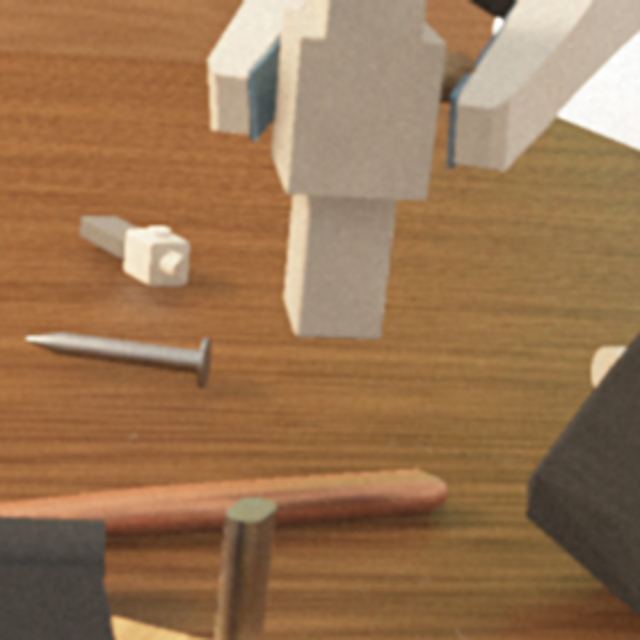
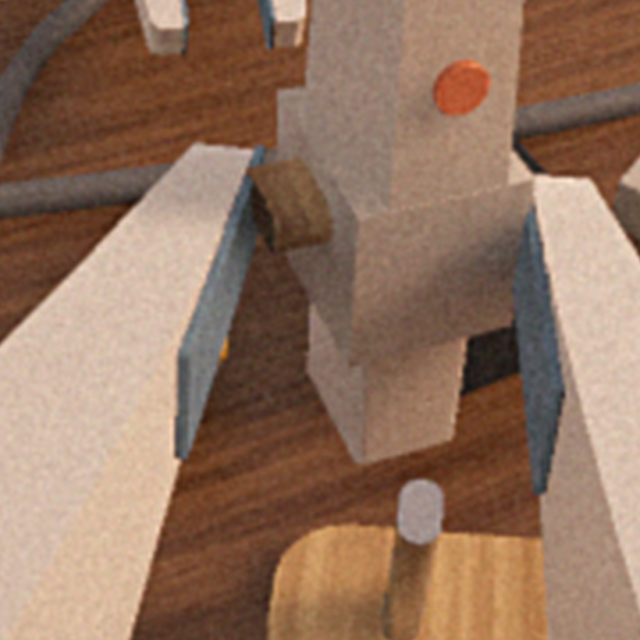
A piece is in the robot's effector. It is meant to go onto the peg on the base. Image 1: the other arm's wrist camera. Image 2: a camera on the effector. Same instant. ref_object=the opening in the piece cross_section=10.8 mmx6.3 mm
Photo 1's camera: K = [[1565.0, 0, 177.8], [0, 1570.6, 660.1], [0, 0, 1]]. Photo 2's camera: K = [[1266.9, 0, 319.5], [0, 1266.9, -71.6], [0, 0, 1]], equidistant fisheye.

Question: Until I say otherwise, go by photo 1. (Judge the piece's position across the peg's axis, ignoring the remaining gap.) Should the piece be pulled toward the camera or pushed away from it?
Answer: pulled

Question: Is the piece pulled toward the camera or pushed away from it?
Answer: pushed

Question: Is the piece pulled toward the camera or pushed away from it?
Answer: pushed

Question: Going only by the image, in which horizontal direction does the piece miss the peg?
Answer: Rightward

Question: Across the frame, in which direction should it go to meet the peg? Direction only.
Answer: left

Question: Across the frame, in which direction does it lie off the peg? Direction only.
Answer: right

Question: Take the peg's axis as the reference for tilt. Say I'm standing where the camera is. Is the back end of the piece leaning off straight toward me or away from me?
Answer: Toward

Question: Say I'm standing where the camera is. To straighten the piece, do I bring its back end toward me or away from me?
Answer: Away

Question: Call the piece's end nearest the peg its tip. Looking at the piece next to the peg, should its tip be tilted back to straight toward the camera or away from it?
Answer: Its tip should be tilted back toward the camera.

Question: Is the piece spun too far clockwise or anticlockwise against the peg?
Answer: anticlockwise

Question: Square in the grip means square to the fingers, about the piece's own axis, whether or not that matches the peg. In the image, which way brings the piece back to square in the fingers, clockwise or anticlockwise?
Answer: clockwise

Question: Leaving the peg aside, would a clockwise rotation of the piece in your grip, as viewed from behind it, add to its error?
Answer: No
